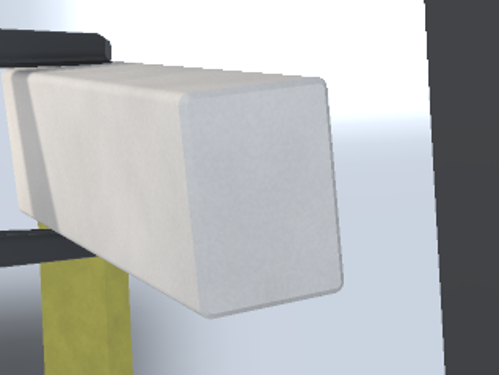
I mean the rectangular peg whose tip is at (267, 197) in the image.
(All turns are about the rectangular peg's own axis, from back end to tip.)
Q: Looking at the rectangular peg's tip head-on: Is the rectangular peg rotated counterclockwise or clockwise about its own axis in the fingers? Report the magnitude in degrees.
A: 7 deg counterclockwise
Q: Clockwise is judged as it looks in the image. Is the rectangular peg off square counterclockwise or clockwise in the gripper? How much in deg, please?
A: 7 deg counterclockwise
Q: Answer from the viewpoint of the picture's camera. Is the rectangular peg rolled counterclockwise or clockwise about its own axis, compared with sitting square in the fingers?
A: Counterclockwise
